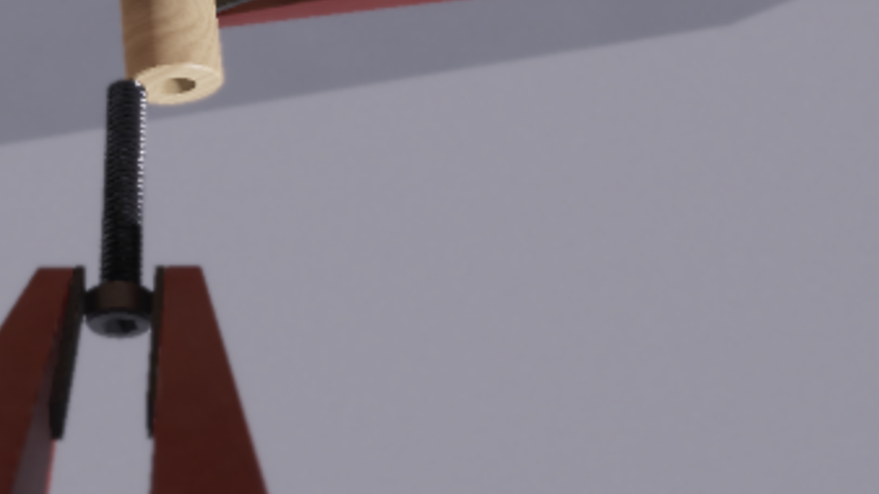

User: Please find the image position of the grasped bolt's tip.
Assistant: [127, 89]
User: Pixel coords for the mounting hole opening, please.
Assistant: [174, 86]
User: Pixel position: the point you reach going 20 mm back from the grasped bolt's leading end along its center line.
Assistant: [123, 206]
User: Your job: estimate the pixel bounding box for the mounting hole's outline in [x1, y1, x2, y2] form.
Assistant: [153, 77, 196, 94]
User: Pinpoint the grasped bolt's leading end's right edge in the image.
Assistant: [146, 89]
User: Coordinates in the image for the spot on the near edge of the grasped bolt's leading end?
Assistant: [126, 78]
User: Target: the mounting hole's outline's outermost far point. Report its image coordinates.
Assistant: [175, 94]
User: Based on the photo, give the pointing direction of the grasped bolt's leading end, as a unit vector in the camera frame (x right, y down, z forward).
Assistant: [-0.02, -0.83, 0.55]
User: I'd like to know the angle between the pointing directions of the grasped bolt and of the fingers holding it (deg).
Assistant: 35
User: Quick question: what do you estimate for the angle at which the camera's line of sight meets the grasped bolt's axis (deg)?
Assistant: 55
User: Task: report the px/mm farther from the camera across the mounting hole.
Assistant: 2.6
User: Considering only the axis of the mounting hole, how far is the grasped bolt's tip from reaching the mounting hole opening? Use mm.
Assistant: 1.0 mm
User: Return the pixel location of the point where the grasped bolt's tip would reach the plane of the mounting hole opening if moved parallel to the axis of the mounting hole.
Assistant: [126, 83]
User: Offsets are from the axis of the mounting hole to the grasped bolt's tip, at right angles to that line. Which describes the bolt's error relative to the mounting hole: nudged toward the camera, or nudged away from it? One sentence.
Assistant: It's nudged toward the camera.
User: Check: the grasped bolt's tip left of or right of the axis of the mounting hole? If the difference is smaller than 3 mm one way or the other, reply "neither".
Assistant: left
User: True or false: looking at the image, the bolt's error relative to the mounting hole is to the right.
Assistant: False
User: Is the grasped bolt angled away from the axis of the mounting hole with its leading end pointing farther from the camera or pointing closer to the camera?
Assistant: farther
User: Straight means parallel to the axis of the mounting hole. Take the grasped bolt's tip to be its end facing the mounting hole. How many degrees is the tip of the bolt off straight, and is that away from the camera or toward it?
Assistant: 13°, away from the camera
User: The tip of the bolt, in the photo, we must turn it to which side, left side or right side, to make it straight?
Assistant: left
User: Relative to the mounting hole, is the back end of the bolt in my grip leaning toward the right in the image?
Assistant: No
